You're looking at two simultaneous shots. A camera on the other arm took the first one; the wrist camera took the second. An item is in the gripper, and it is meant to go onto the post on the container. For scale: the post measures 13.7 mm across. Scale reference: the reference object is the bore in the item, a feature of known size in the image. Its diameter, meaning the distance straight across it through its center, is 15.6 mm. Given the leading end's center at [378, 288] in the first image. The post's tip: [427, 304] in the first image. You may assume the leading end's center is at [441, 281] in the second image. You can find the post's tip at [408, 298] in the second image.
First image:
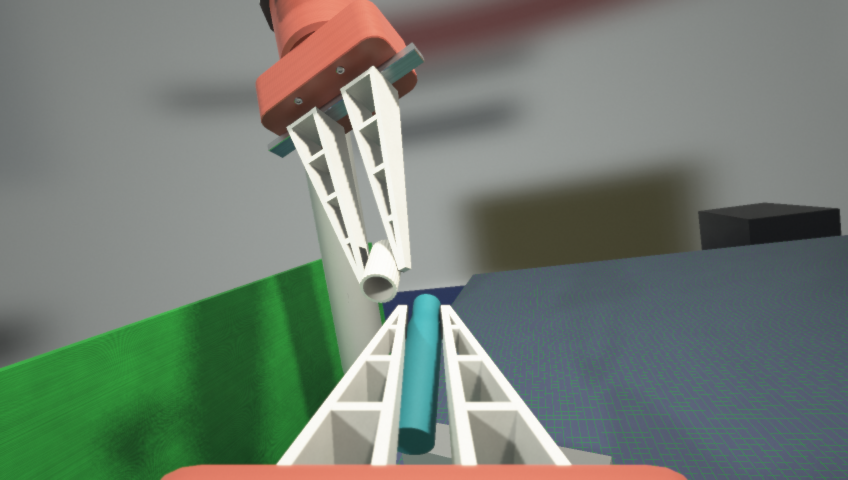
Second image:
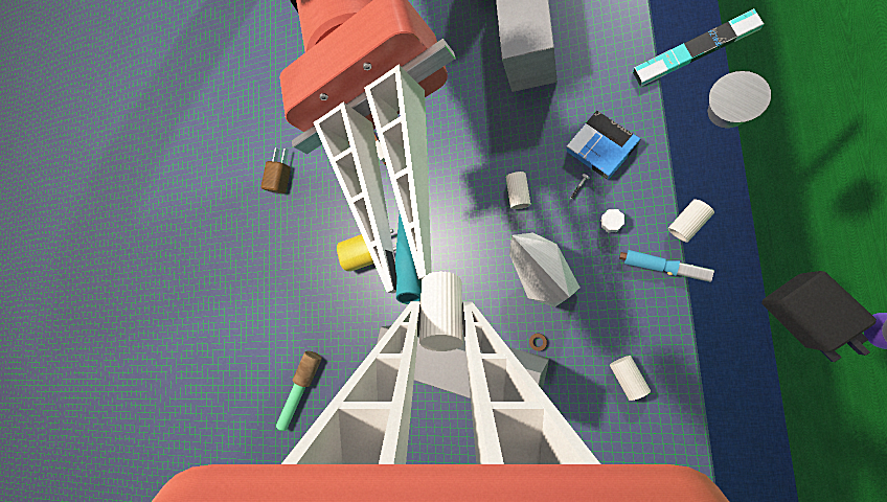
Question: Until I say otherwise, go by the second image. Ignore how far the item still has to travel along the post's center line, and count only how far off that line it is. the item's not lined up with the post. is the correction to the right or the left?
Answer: to the left
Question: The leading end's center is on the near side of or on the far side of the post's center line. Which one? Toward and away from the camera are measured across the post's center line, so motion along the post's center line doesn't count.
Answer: Near side
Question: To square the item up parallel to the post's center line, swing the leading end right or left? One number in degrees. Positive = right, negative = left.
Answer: 0.0
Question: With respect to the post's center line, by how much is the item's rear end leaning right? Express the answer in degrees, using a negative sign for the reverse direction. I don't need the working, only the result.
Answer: 0.0
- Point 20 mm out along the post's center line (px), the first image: [429, 279]
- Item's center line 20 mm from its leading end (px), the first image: [384, 265]
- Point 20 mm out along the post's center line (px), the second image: [406, 334]
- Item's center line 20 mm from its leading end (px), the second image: [441, 320]
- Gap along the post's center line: 1 mm
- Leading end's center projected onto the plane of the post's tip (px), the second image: [441, 279]
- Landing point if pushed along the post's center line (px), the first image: [377, 290]
